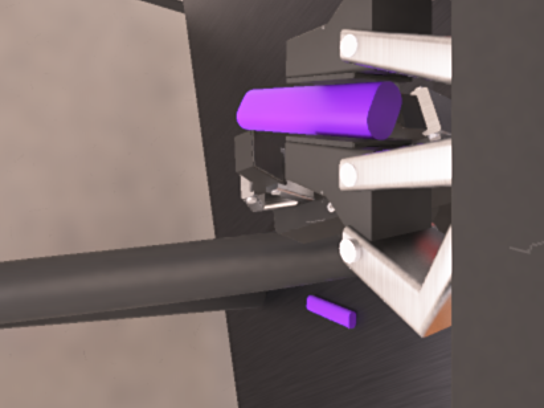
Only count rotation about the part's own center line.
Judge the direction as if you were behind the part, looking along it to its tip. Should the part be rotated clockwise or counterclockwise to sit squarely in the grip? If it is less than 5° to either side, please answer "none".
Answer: counterclockwise
